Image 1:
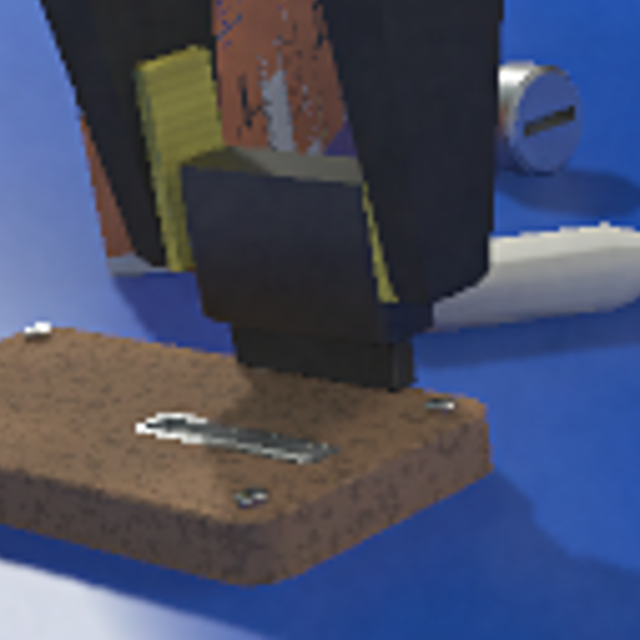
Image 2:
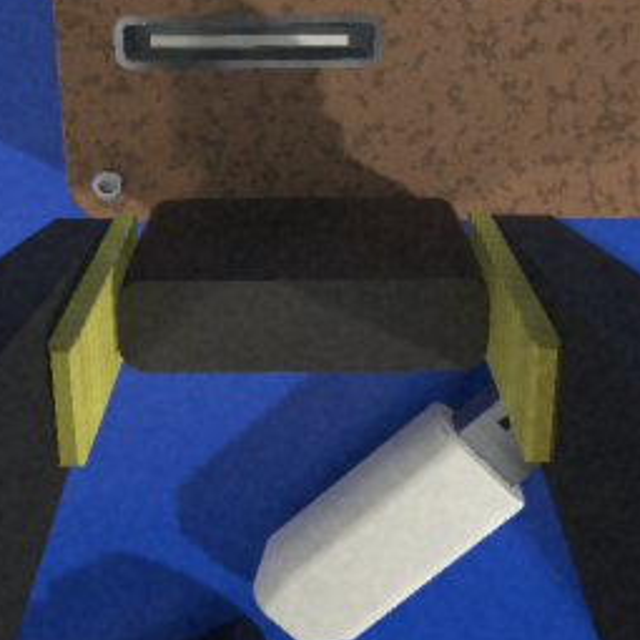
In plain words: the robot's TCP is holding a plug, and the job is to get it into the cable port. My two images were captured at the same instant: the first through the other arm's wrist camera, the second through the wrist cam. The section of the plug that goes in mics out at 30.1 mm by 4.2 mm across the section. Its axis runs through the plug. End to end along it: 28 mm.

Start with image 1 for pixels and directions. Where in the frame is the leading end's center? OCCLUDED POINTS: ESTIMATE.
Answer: [324, 374]

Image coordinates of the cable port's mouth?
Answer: [235, 438]

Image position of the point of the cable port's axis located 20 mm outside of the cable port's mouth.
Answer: [207, 281]

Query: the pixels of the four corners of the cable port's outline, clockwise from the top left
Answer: [140, 427], [167, 415], [336, 450], [309, 462]

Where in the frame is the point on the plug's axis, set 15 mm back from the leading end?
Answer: [306, 262]

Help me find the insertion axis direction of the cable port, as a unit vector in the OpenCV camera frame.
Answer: [0.12, 0.90, 0.42]

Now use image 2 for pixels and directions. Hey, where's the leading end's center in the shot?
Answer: [302, 212]

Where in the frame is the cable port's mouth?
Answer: [248, 42]

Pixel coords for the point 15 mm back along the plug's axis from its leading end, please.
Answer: [303, 265]

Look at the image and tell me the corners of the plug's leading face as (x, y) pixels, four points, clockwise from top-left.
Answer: [183, 197], [421, 195], [421, 226], [184, 228]

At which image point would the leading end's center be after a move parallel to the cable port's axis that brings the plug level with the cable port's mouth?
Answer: [302, 211]

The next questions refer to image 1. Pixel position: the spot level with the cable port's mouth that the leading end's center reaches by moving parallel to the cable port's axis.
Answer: [324, 375]

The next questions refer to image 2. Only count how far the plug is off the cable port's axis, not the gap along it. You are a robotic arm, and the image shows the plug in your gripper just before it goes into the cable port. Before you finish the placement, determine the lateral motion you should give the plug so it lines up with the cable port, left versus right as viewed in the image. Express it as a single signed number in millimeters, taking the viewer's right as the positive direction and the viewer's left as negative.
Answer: -8.5 mm

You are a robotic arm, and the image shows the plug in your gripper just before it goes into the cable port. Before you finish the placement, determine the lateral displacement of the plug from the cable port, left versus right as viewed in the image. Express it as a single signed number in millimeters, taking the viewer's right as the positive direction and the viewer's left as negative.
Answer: +8.5 mm

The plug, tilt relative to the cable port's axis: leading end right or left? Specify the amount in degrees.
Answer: 0°

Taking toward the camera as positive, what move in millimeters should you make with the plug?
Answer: 21.2 mm
